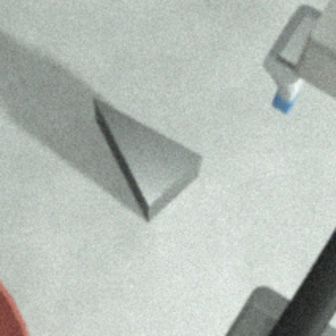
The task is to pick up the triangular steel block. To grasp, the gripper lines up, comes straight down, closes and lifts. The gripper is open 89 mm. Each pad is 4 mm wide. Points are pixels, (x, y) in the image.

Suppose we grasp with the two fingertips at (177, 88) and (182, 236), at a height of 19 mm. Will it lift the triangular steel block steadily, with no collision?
No
